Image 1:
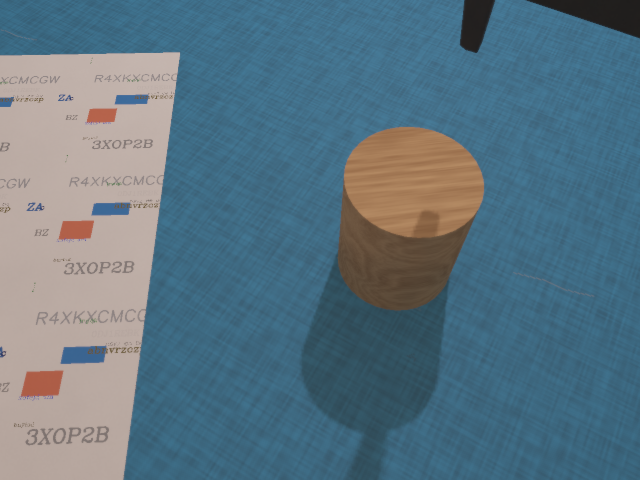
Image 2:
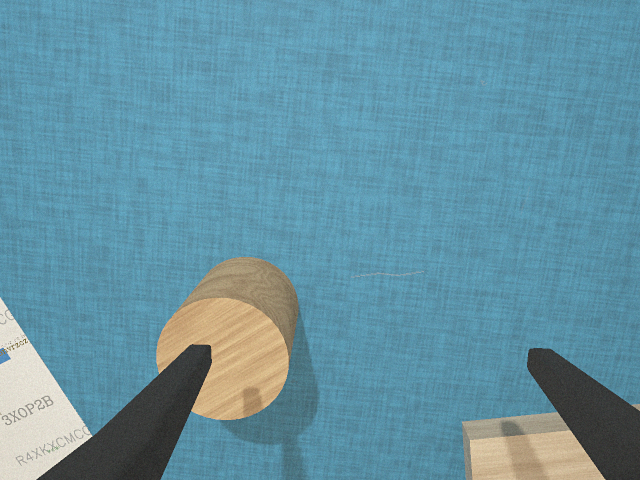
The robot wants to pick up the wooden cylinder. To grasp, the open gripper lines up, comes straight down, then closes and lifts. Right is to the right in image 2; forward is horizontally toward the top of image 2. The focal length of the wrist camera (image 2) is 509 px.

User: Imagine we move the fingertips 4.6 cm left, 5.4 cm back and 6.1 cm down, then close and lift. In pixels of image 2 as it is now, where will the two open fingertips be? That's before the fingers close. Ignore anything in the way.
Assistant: (140, 409) and (343, 412)

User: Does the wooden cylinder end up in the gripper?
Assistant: No

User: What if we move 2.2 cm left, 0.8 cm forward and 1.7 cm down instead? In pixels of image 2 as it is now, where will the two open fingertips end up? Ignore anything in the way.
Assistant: (147, 303) and (430, 305)

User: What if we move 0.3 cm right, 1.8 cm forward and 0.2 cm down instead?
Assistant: (221, 287) and (542, 289)

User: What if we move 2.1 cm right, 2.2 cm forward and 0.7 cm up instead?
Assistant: (286, 283) and (637, 286)

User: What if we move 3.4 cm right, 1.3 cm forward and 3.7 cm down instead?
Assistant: (339, 266) and (594, 268)
